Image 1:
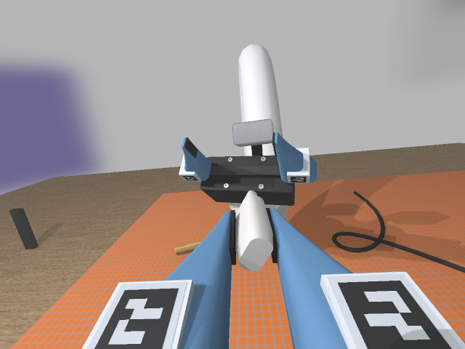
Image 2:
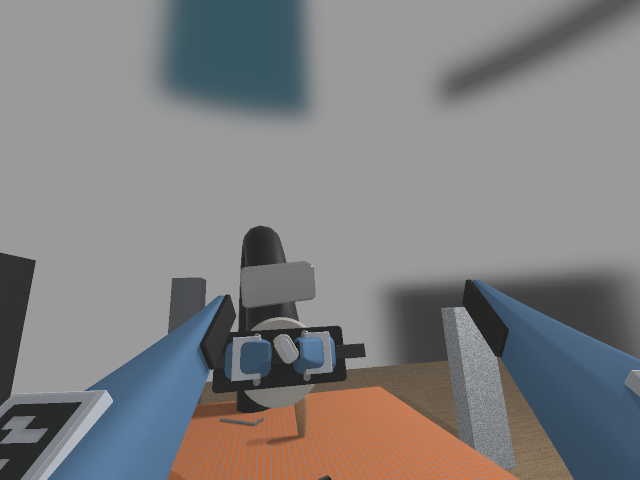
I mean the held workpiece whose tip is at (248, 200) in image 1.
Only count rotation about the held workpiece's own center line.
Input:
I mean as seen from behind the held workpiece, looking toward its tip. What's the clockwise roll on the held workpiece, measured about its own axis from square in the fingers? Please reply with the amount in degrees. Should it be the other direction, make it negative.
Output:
30

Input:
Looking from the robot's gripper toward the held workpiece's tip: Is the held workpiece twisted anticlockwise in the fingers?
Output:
No
